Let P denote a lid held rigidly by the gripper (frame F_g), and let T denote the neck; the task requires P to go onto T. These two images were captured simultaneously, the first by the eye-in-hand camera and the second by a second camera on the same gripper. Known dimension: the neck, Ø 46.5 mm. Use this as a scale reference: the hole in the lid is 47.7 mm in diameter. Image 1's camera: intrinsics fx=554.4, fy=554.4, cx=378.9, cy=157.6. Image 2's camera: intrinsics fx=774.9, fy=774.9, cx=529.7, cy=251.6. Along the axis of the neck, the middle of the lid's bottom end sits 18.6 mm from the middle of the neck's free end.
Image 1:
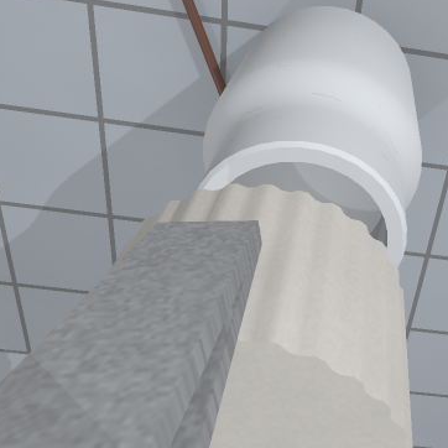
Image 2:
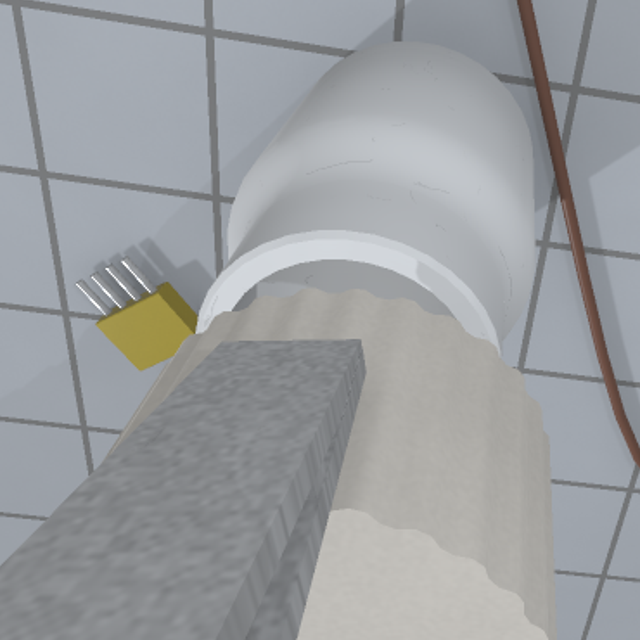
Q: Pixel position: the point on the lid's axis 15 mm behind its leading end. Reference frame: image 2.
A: (328, 547)
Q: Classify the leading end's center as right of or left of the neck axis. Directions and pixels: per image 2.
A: Right
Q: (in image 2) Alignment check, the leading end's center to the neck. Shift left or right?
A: Left
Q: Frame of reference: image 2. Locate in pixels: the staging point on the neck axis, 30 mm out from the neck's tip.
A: (299, 524)
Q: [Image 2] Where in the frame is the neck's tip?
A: (349, 367)
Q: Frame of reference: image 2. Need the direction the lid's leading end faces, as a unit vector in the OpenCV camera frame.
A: [-0.01, -0.49, 0.87]
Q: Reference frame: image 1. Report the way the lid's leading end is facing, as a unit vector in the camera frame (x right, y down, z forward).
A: [-0.01, -0.49, 0.87]
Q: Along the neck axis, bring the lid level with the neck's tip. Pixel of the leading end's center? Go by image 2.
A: (376, 366)
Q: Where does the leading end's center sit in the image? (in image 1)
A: (263, 302)
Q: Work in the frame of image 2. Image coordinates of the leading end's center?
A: (353, 453)
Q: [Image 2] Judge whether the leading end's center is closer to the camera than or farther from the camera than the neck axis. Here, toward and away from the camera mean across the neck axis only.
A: Closer
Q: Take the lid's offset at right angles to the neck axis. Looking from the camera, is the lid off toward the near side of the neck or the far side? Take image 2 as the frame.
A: Near side
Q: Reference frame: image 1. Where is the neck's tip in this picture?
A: (298, 239)
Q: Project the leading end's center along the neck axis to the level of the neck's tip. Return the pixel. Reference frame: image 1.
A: (278, 239)
